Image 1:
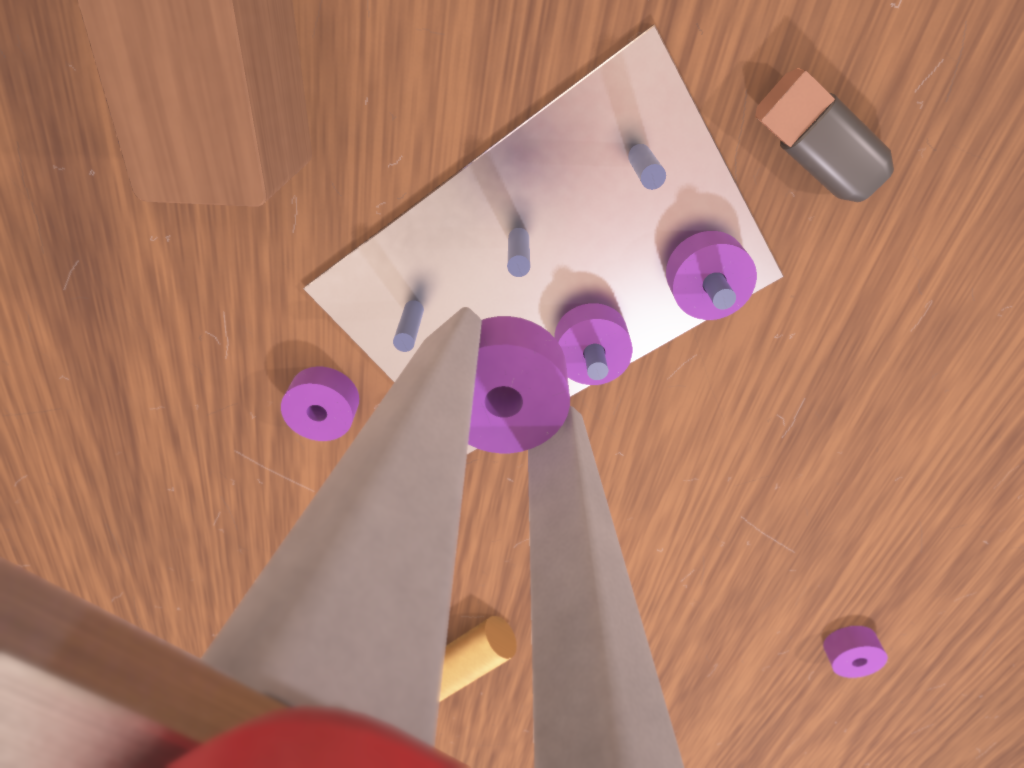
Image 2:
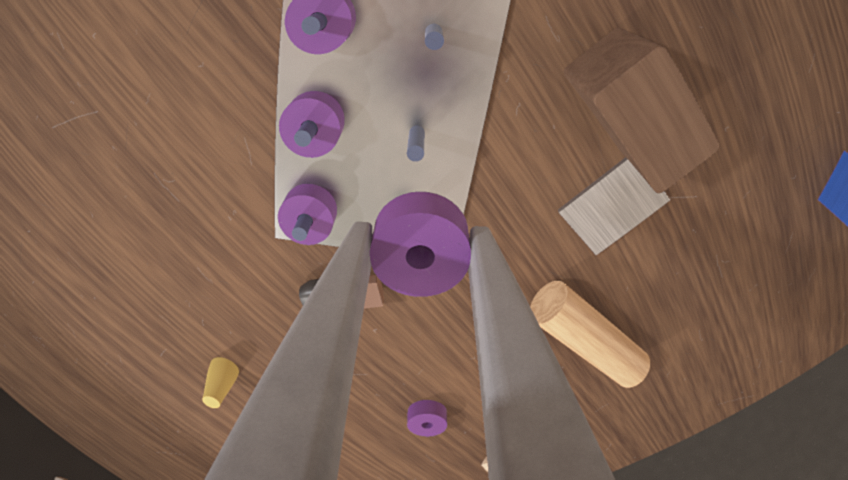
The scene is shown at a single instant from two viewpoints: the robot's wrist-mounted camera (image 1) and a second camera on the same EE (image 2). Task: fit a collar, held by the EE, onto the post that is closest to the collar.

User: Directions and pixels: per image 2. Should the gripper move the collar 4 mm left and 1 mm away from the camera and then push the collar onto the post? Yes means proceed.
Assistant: Yes. It's already straight, so go ahead.
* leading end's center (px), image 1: (504, 370)
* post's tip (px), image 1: (518, 266)
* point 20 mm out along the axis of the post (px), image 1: (518, 292)
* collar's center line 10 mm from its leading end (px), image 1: (504, 393)
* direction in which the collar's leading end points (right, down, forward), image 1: [0.01, -0.55, 0.83]
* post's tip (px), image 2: (415, 153)
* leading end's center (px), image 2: (421, 232)
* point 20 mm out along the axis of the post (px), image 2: (414, 172)
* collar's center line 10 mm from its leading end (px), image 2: (420, 250)
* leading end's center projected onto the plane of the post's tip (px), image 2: (423, 151)
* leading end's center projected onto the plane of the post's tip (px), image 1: (508, 261)
